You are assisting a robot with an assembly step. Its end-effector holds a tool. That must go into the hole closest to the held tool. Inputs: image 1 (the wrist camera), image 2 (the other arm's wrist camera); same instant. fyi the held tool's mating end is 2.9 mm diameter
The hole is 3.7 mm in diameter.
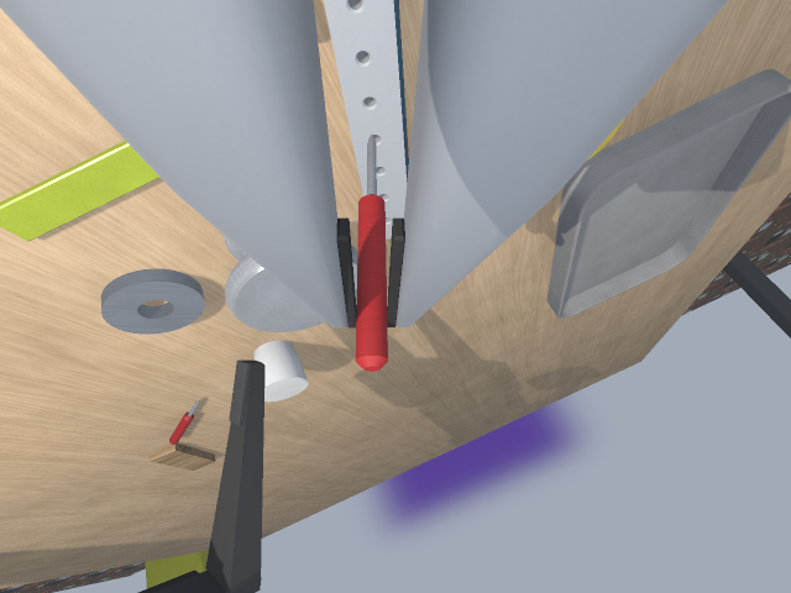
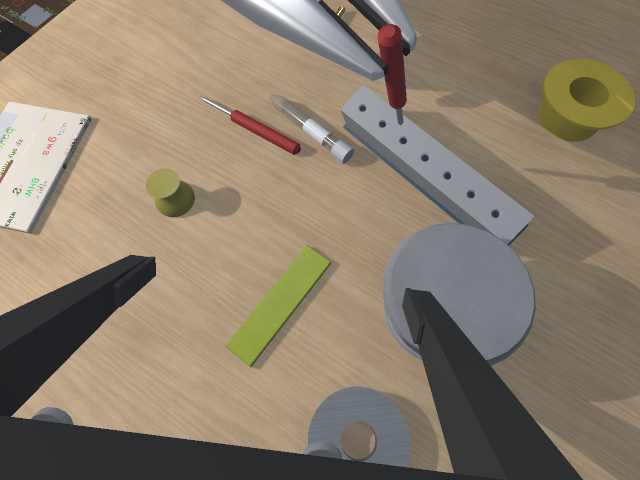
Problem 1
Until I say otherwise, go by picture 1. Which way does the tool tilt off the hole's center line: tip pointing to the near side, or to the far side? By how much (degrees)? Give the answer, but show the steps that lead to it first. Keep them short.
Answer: Tip at (371, 134)
50 mm back along its center line: (371, 267)
If it were straight, that would be at (379, 262)
The difference has a component of 4.7 px to the far side
At about 2.16 px/mm, that's 4.7 / 2.16 = 2.2 mm
Its tail end leans asin(2.2 / 50) = 3° that way, so its tip points to the near side
=> near side, 3°

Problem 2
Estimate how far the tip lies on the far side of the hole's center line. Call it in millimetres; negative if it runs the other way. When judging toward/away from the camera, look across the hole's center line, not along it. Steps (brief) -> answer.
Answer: Picture 1: tip at (371, 134), hole at (369, 103)
Picture 2: tip at (400, 125), hole at (403, 140)
Let g be the gap along the axis, d the offset away from picture 1's camera, and s the offset to the right in picture 1
s ≈ 0.0 mm
In picture 1 it looks 9.0 mm out along the axis: 0.57 g + 0.82 d = 9.0
In picture 2 it looks 7.6 mm out along the axis: 0.4 g - 0.73 d + 0.56 s = 7.6
Solving: g = 17.2 mm, d = -1.0 mm
=> -1.0

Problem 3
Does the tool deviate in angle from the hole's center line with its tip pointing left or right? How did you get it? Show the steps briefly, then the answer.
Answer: Tip at (371, 134)
50 mm back along its center line: (371, 267)
If it were straight, that would be at (379, 262)
The difference has a component of 8.1 px left
At about 3.81 px/mm, that's 8.1 / 3.81 = 2.1 mm
Its tail end leans asin(2.1 / 50) = 2° that way, so its tip points right
=> right

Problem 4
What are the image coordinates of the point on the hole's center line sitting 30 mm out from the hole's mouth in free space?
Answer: (373, 164)

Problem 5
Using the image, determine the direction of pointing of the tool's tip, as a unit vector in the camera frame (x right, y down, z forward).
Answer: [-0.03, -0.89, 0.46]

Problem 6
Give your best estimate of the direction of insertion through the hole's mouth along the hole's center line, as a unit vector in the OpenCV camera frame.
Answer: [-0.07, -0.86, 0.50]

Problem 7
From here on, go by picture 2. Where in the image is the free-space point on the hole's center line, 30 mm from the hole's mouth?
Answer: (401, 114)

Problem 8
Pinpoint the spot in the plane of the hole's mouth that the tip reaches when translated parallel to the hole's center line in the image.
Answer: (402, 139)

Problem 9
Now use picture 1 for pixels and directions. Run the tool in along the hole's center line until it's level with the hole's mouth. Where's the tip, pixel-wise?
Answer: (369, 100)

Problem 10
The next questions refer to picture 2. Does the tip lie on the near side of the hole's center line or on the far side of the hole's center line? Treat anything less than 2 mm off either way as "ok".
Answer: ok

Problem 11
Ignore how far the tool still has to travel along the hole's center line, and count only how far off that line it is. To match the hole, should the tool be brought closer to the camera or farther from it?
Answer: Closer
